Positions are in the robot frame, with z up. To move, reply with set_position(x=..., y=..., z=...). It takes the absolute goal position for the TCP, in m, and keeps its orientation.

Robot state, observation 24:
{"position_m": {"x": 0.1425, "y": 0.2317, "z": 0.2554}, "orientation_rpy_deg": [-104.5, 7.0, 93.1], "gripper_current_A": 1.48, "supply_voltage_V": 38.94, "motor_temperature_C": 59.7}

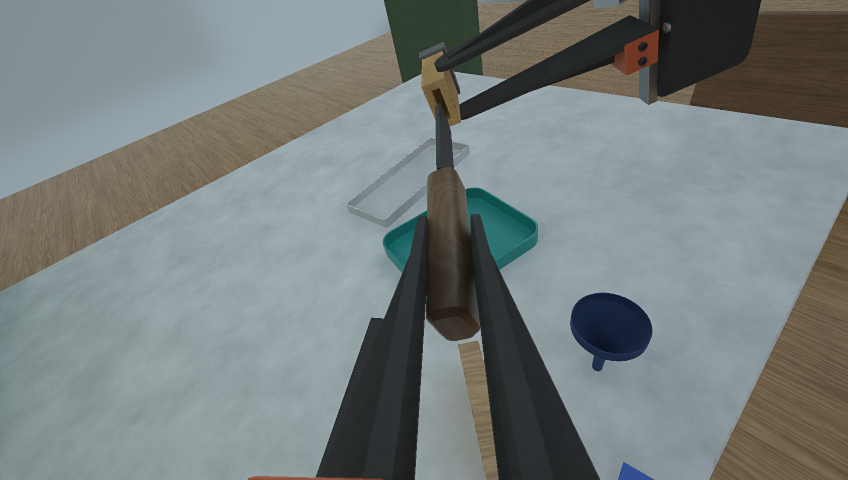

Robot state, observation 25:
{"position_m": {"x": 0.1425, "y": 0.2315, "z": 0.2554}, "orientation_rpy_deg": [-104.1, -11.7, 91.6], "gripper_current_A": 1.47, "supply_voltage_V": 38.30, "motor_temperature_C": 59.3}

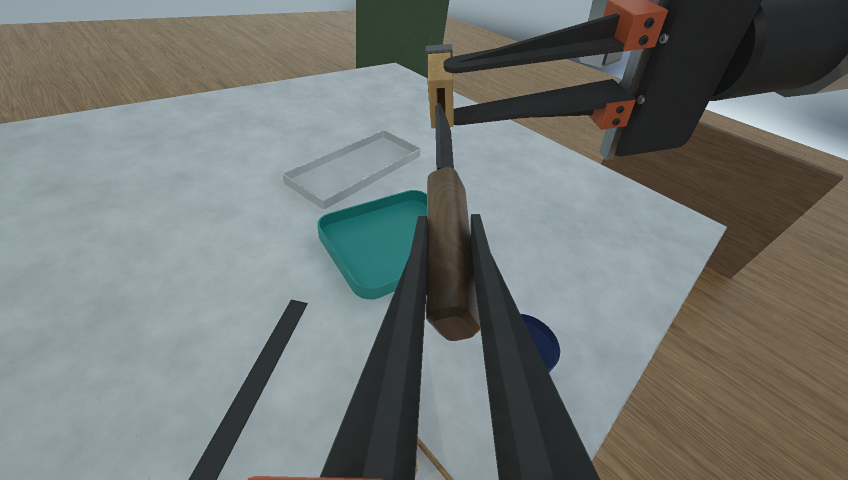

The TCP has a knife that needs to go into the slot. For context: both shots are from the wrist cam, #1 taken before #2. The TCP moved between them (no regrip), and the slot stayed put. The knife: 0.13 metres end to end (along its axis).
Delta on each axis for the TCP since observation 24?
{"x": 0.0000, "y": -0.0002, "z": 0.0000}
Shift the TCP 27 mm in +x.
set_position(x=0.1695, y=0.2315, z=0.2554)
